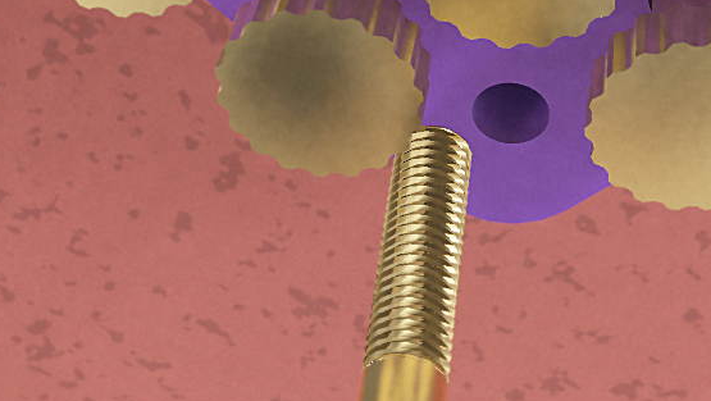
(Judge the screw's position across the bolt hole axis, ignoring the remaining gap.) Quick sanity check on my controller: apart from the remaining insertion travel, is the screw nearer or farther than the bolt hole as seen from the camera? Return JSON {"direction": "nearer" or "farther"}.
{"direction": "nearer"}
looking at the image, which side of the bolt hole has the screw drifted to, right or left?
left
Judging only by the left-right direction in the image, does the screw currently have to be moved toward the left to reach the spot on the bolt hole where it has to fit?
No
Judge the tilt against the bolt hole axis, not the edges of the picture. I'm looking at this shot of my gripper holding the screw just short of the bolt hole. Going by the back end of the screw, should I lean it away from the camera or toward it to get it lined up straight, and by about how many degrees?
Toward the camera, 3.1°
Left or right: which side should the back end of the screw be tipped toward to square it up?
Left
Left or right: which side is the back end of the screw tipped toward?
Right
